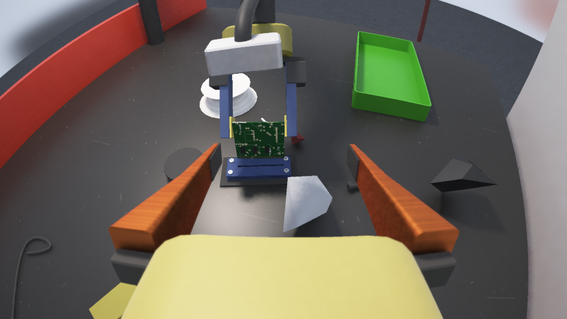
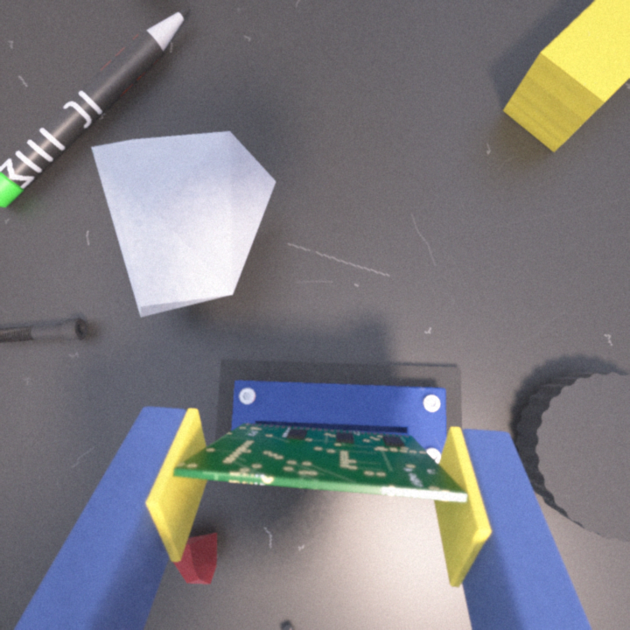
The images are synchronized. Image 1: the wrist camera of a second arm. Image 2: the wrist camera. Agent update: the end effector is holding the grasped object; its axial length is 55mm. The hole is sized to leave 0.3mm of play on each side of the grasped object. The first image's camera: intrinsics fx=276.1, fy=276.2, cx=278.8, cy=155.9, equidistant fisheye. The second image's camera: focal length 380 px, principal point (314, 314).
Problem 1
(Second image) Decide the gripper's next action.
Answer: Shift the grasped object 1 mm to the right. Then push it straight in.
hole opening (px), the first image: (260, 165)
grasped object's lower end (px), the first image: (260, 158)
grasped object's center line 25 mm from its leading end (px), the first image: (259, 142)
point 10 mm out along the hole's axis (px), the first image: (260, 160)
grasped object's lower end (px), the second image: (326, 431)
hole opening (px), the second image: (330, 427)
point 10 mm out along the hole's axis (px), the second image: (330, 431)
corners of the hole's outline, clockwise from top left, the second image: (255, 420), (407, 427), (407, 433), (254, 427)
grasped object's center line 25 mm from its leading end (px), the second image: (322, 448)
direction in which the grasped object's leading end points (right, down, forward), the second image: [0.07, 0.12, 0.99]
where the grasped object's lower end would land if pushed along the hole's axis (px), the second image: (326, 425)
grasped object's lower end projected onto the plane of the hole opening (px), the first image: (261, 165)
